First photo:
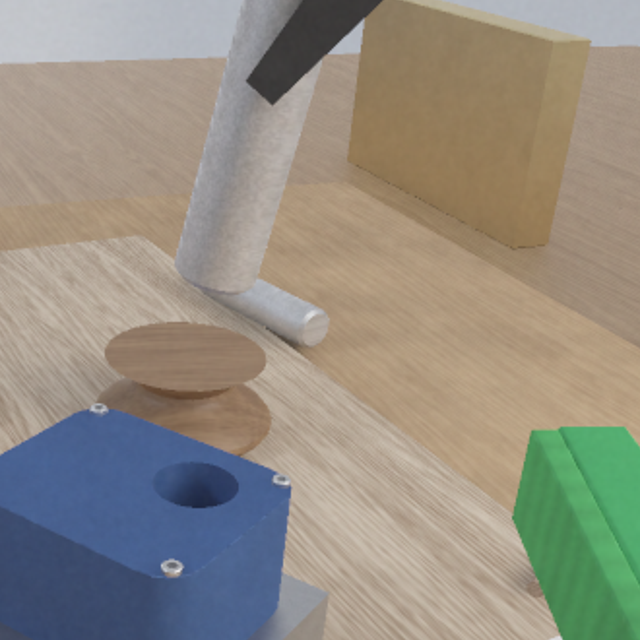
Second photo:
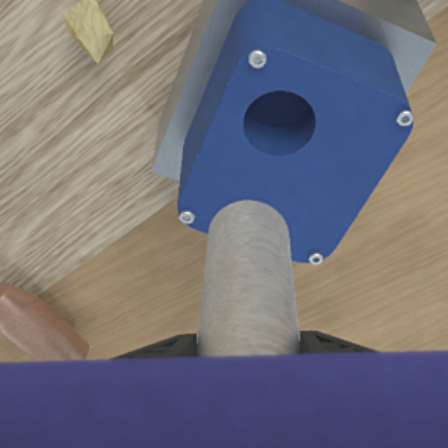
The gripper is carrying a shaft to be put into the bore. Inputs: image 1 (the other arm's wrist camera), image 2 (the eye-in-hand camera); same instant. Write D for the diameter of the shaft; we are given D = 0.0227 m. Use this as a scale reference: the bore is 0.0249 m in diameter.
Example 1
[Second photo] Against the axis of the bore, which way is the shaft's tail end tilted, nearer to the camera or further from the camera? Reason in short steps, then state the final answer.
Tip at [248, 233]
50 mm back along its center line: [248, 338]
If it were straight, that would be at [250, 369]
The difference has a component of 28.1 px nearer to the camera
At about 2.93 px/mm, that's 28.1 / 2.93 = 9.6 mm
Its tail end leans asin(9.6 / 50) = 11° that way, so its tip points further from the camera
Final answer: nearer
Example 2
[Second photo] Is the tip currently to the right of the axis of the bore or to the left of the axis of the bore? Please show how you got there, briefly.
Tip at [248, 233], bore at [279, 124]
Gap along the axis ≈ 58.3 mm
Pushed straight in, it lands at [246, 126]
Its miss has a component of 32.8 px to the left
Scale that way ≈ 2.93 px/mm
Offset = 32.8 / 2.93 = 11.2 mm
Final answer: left
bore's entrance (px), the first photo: [195, 484]
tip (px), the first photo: [213, 279]
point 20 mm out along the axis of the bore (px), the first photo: [199, 422]
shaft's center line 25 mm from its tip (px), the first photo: [237, 193]
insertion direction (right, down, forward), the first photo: [-0.04, 0.89, 0.46]
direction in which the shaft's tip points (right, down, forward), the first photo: [-0.23, 0.85, 0.48]
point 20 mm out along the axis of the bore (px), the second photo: [282, 156]
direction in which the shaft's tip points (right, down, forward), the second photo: [-0.01, -0.55, 0.84]
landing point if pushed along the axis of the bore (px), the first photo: [200, 464]
